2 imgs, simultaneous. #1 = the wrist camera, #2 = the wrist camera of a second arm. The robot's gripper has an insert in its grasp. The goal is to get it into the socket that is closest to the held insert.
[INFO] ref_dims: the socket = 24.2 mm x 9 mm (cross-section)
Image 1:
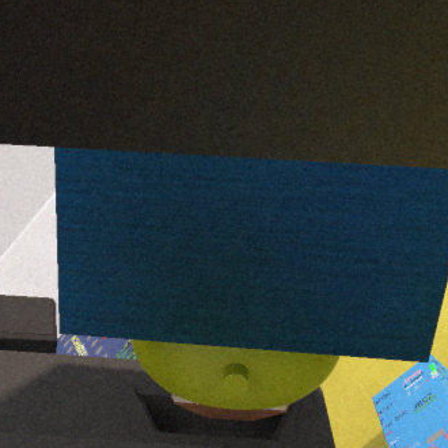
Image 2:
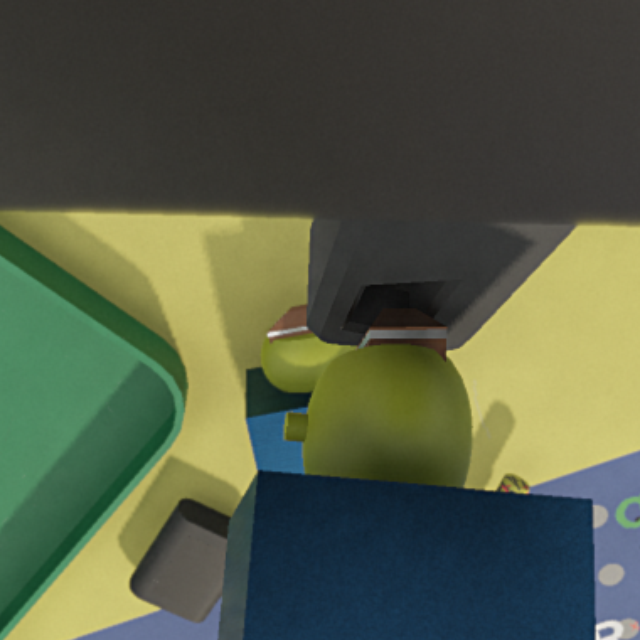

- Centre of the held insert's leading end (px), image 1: (227, 411)
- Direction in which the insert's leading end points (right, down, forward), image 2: [0.06, -0.95, 0.32]
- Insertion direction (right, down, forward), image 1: [-0.06, 0.91, 0.42]
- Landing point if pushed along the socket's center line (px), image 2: (391, 316)
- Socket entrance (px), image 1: (215, 412)
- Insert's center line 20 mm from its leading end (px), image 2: (384, 473)

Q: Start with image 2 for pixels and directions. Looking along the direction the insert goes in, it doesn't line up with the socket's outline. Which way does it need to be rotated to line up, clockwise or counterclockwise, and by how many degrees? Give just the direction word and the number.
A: counterclockwise 2

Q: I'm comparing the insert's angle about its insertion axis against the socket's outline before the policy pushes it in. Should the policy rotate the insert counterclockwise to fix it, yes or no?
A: Yes.

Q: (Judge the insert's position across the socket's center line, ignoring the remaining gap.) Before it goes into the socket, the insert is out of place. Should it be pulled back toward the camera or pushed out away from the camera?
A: Pulled back

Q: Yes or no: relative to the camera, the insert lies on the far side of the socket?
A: Yes
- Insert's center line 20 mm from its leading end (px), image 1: (238, 303)
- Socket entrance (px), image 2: (393, 312)
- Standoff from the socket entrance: 0 mm

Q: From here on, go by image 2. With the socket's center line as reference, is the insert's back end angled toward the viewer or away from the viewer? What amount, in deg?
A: 1 degree toward
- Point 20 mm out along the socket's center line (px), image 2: (391, 469)
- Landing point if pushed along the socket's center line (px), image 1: (227, 412)
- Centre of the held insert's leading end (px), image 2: (391, 318)
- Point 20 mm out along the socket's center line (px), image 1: (226, 301)
